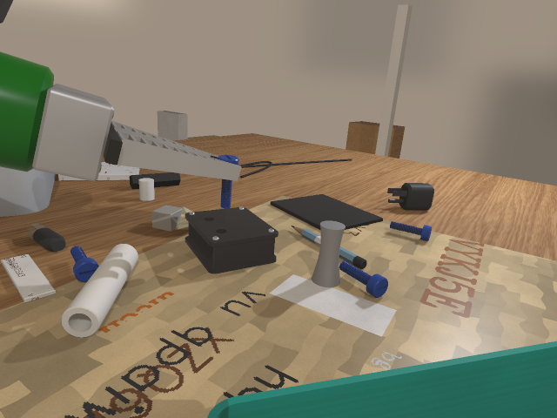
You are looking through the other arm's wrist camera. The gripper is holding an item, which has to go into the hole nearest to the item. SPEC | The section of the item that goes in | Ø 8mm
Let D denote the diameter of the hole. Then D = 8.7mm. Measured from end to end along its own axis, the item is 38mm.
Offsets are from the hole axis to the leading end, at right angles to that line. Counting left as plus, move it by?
2.6 mm
